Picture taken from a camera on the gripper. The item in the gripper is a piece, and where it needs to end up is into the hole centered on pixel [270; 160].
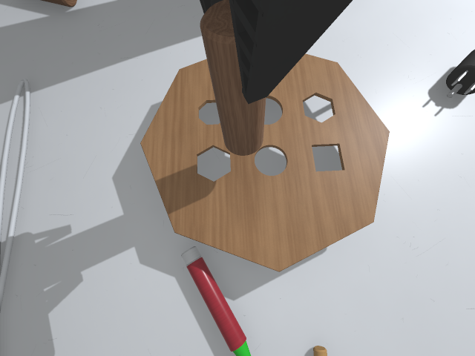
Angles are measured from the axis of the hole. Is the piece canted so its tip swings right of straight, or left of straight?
Right
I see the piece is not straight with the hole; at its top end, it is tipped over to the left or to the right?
It is tipped to the left.
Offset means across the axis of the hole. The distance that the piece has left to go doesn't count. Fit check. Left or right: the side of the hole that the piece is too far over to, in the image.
Left
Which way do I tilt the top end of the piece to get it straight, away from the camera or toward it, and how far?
Toward the camera, 6.8 degrees
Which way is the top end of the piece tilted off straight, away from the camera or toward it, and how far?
Away from the camera, 6.8 degrees
